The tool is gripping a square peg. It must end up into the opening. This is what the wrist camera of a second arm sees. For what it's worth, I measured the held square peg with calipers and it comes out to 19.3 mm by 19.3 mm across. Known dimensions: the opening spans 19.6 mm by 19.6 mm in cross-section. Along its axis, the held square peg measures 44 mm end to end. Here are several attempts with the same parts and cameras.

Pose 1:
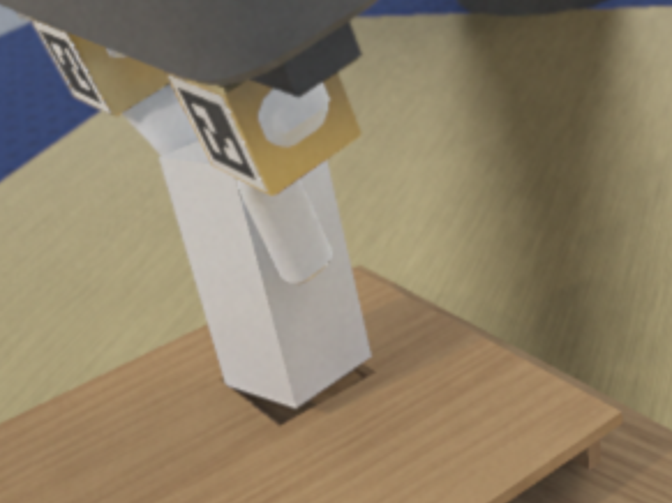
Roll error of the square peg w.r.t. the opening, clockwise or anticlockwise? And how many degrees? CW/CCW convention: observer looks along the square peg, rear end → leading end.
11 degrees anticlockwise

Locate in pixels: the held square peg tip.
(298, 370)

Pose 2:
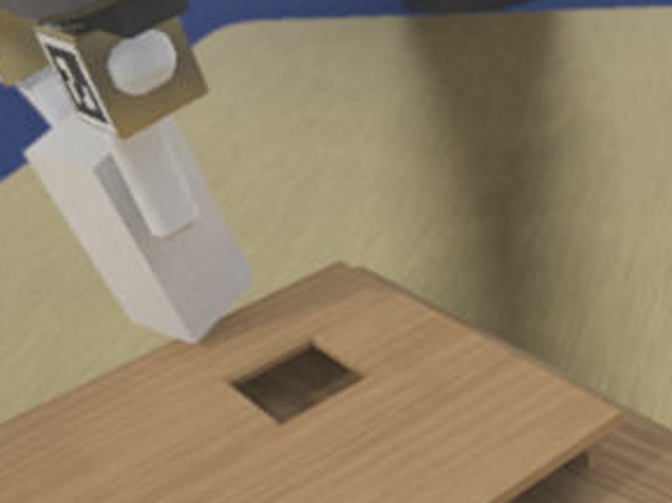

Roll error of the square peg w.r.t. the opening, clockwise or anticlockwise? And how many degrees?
15 degrees anticlockwise

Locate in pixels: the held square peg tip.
(193, 300)

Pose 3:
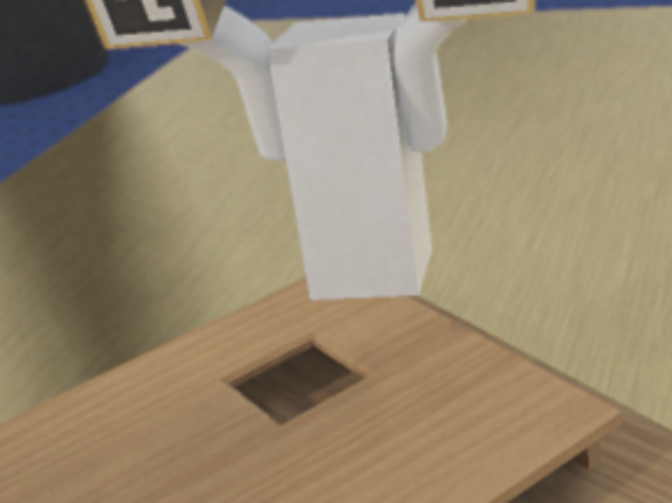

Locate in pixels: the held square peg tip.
(373, 273)

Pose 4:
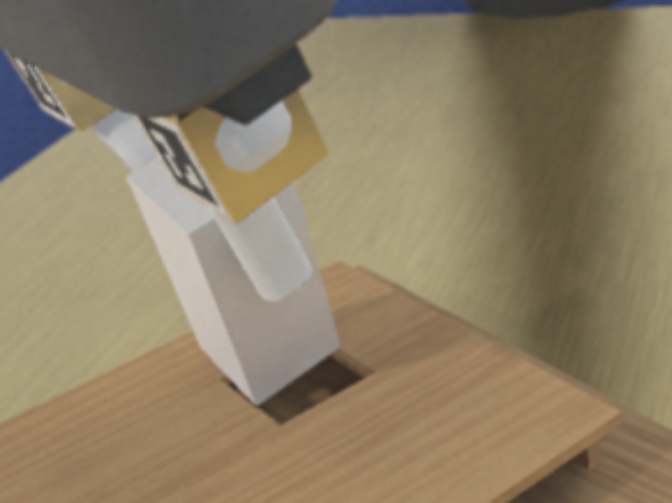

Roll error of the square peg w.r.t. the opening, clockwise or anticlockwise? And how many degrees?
1 degree clockwise

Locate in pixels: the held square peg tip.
(270, 347)

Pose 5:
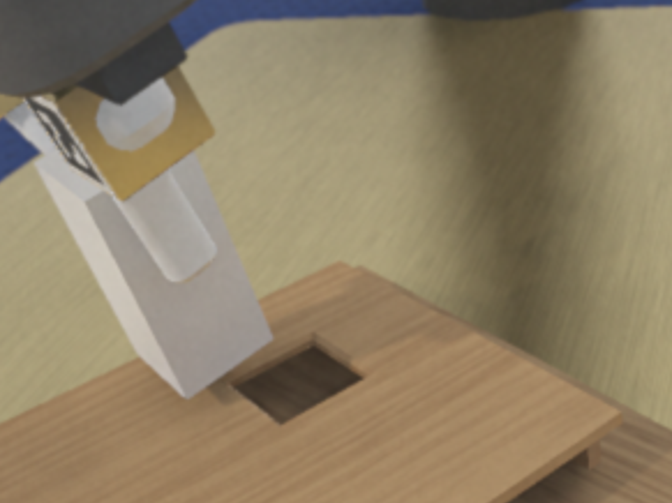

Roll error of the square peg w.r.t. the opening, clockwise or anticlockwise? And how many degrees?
0 degrees

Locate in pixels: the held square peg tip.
(204, 346)

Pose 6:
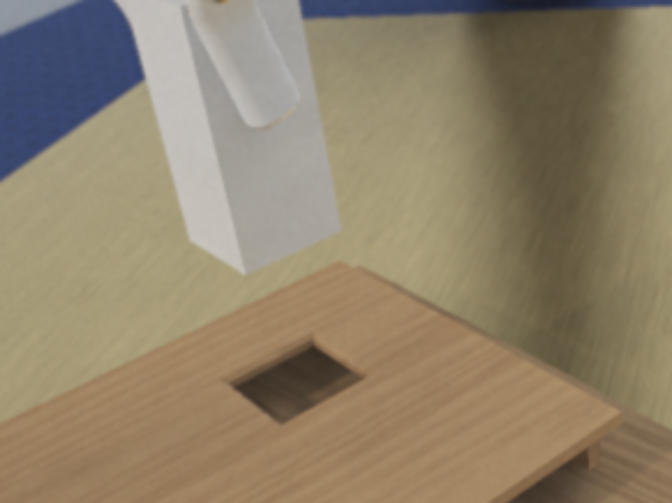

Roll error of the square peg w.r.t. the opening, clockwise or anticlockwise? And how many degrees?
0 degrees

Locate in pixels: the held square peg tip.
(265, 235)

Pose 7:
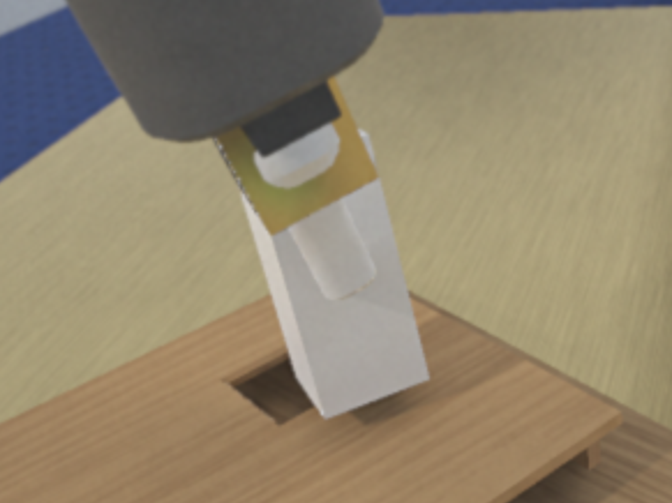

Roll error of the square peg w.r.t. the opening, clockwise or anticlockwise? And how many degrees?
16 degrees clockwise

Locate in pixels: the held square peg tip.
(361, 378)

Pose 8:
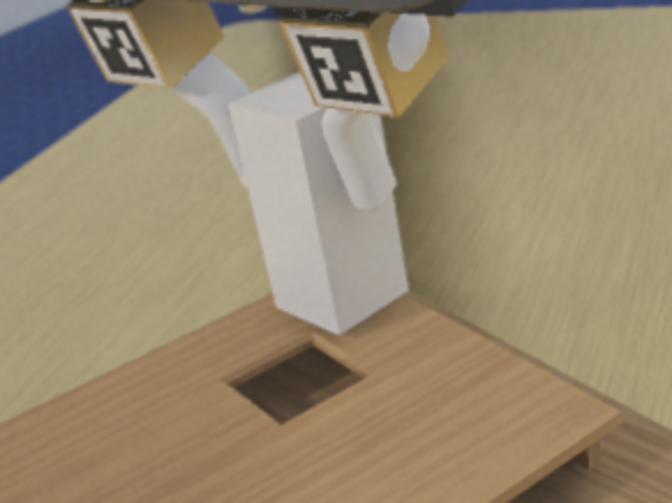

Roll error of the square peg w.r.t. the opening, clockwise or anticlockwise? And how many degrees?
8 degrees anticlockwise

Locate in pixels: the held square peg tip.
(342, 298)
